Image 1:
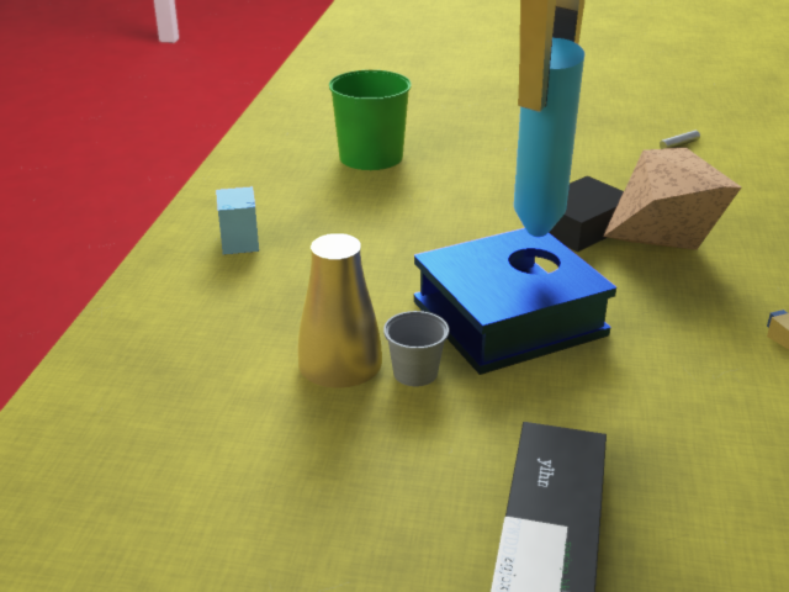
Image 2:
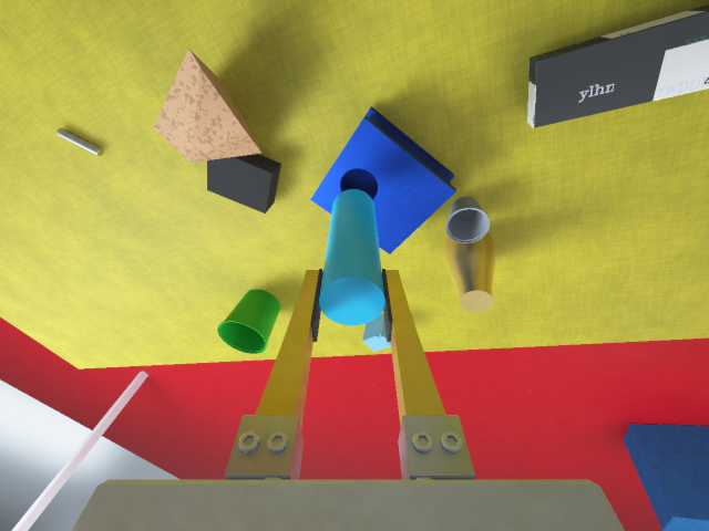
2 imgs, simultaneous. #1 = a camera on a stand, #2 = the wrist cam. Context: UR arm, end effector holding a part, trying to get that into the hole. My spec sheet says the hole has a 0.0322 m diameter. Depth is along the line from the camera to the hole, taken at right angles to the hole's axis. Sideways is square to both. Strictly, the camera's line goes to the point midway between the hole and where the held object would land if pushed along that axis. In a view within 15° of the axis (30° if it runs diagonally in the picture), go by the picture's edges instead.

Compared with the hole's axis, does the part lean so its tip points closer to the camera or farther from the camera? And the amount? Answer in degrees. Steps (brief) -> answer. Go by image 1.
If it were straight, the part would be seen about 62° from end-on
It's seen about 50° from end-on
Its rear end leans 62 - 50 = 12° closer to the camera, so its tip points farther from the camera
Answer: farther, 12°
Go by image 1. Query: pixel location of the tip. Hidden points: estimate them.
(537, 230)
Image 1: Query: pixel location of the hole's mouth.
(534, 261)
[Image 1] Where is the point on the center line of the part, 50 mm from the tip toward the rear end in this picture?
(544, 162)
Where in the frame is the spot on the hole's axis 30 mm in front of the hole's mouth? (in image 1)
(538, 217)
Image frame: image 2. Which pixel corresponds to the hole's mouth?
(358, 187)
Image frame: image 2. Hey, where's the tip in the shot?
(353, 198)
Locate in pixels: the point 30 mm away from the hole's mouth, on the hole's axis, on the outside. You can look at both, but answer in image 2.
(351, 204)
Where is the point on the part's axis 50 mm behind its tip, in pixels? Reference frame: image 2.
(353, 230)
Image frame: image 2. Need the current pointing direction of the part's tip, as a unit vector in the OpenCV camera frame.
[0.00, -0.59, 0.81]
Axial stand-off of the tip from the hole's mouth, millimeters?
21.7 mm
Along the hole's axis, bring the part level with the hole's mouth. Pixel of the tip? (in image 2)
(358, 186)
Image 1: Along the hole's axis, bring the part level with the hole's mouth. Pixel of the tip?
(534, 261)
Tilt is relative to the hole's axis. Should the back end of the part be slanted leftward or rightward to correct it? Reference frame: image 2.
It should be slanted leftward.
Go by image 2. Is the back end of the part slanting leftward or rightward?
It slants rightward.
